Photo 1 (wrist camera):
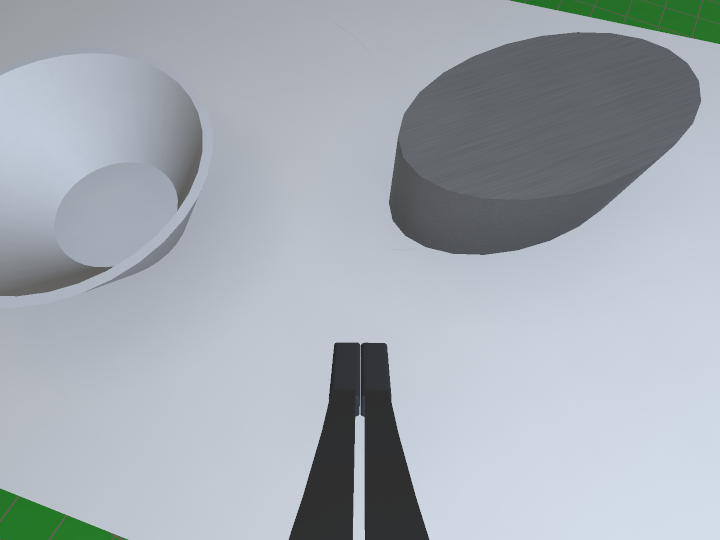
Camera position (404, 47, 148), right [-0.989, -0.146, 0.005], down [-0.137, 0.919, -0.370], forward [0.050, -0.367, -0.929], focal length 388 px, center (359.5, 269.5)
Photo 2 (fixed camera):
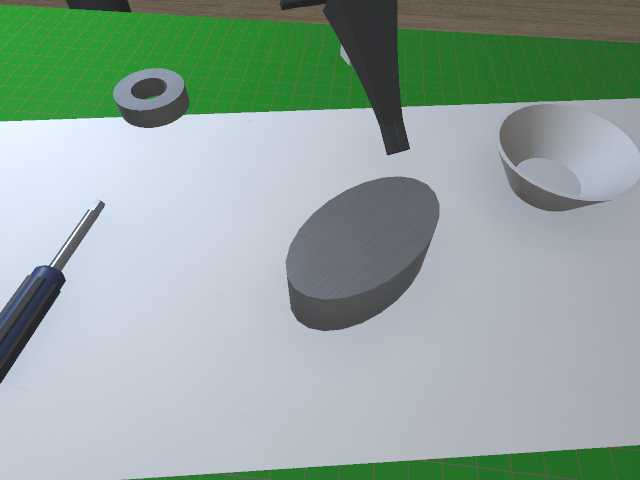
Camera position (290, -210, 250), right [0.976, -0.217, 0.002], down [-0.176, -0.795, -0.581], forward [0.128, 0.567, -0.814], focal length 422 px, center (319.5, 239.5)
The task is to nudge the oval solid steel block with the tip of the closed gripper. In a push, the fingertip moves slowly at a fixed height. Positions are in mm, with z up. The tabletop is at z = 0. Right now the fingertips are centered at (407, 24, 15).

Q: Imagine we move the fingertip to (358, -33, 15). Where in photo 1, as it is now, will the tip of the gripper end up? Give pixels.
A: (505, 222)

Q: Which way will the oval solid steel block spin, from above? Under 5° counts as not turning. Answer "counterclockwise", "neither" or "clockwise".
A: neither

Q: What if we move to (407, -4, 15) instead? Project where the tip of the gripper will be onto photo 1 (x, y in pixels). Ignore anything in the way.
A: (371, 274)

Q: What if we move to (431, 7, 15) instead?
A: (299, 294)

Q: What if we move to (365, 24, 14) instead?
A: (481, 370)
